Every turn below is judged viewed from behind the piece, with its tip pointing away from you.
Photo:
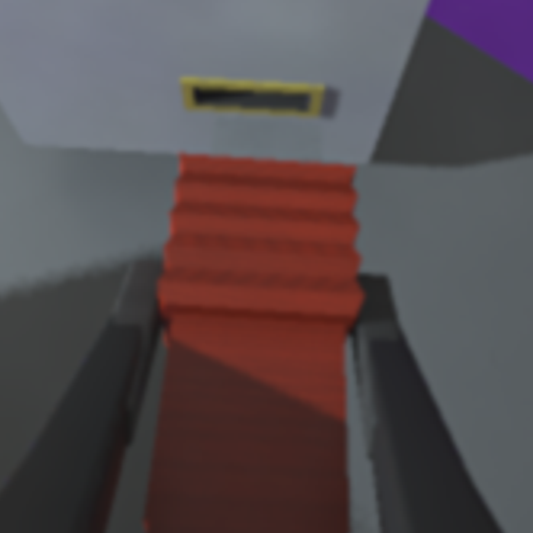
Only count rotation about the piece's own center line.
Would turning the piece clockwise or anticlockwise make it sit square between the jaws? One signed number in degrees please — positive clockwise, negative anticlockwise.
-1.3
